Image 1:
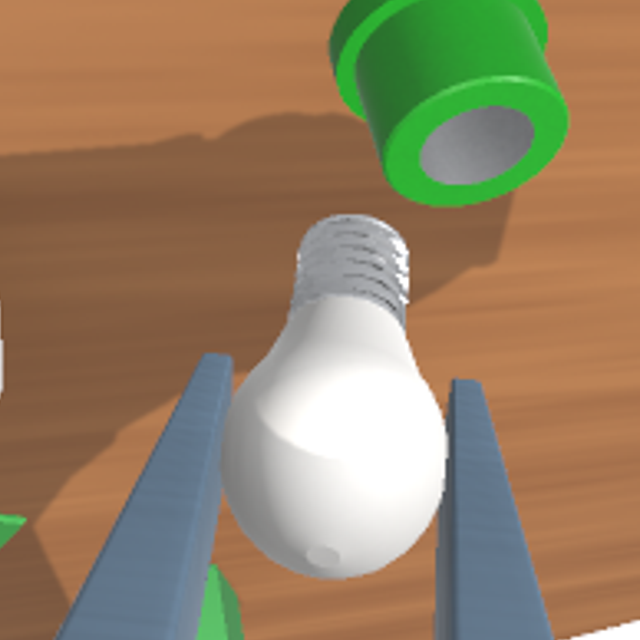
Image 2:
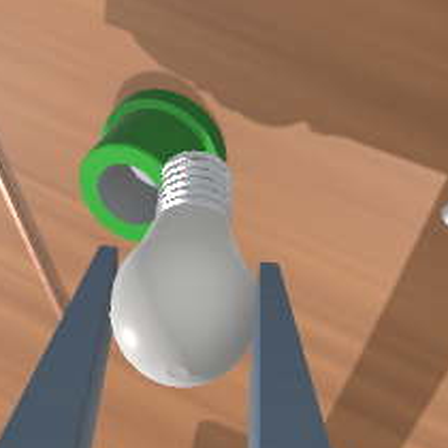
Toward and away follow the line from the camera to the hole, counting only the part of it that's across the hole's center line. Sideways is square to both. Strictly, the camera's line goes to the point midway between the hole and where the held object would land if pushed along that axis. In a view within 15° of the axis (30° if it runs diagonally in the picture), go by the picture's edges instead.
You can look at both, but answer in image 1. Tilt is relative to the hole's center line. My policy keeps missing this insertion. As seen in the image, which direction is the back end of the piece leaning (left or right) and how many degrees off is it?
Left, 14 degrees
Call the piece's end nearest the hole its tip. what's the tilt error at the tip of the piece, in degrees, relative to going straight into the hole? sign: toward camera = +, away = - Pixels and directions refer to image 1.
-14°
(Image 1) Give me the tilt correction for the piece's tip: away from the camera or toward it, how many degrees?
Toward the camera, 14°
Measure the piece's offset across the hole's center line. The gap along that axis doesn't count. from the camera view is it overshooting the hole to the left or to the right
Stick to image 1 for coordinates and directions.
to the left
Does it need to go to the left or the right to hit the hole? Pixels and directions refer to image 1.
right
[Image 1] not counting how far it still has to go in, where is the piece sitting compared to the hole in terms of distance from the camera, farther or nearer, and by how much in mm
farther, 7 mm
